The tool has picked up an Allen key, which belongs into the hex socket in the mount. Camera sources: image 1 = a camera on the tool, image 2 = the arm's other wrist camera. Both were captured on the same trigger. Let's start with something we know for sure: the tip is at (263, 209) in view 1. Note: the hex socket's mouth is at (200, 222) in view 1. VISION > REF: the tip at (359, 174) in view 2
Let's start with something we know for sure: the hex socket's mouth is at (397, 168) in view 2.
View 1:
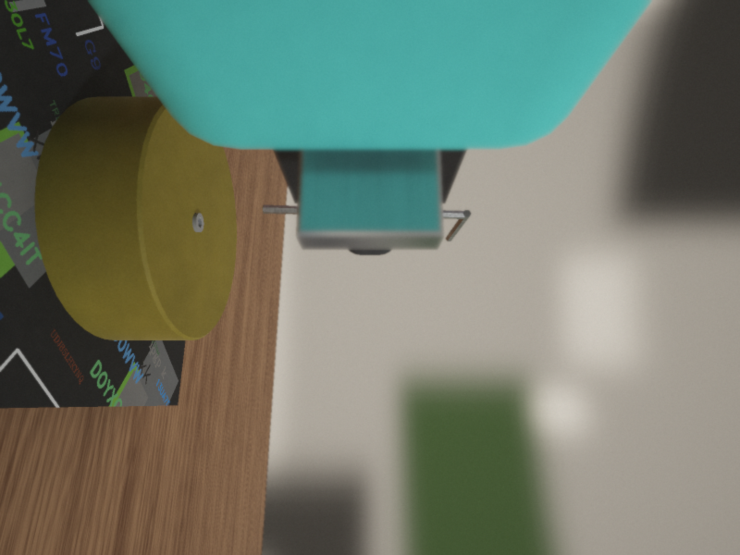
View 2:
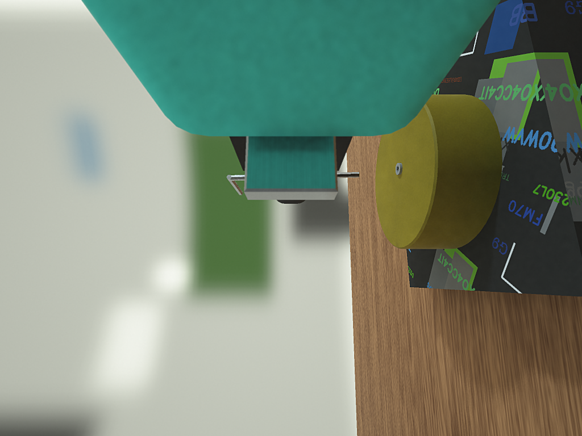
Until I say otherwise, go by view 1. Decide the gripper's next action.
Swing the Allen key's tail end 4° nearer to the camera, pivoting on its tip. Move the Allen key 4.7 mm toward the bottom of the picture. Then guide it straight in.
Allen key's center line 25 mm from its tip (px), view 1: (333, 211)
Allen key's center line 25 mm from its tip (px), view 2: (314, 175)
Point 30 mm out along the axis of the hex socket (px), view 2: (344, 168)
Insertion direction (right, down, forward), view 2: [1.00, 0.00, 0.00]
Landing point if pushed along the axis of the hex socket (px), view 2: (399, 174)
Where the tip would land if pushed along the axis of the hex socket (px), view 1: (199, 209)
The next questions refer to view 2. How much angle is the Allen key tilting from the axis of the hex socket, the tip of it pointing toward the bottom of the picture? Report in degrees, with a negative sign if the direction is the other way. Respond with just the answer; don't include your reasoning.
-2
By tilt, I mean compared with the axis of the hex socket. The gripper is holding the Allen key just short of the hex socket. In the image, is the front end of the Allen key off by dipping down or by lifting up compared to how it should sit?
up
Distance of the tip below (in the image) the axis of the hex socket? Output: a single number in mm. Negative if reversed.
+3.2
